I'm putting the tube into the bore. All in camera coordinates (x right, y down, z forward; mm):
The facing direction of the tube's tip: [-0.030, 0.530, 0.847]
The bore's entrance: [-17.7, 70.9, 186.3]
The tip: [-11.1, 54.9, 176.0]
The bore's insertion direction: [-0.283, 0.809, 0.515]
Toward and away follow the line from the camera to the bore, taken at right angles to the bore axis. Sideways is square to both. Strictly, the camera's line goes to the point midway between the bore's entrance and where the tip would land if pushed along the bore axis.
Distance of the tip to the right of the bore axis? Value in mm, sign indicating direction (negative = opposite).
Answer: 0.9
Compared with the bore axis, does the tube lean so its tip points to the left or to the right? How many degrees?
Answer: right, 7 degrees
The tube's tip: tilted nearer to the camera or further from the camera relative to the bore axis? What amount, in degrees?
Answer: further, 28 degrees
